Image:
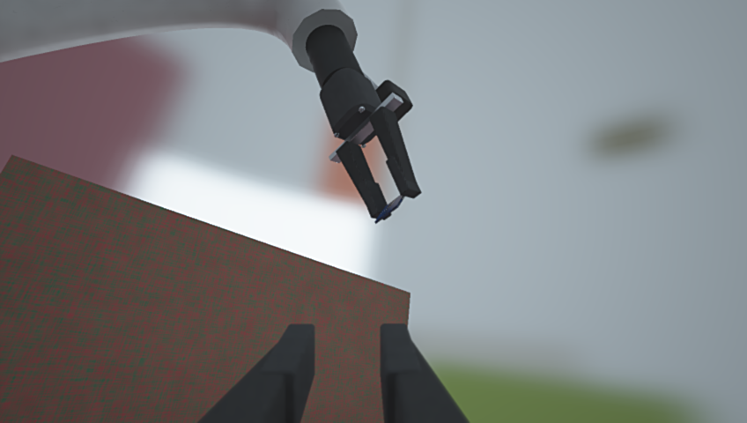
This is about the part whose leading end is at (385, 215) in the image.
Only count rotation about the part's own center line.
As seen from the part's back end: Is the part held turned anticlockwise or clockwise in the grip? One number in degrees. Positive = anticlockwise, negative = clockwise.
0
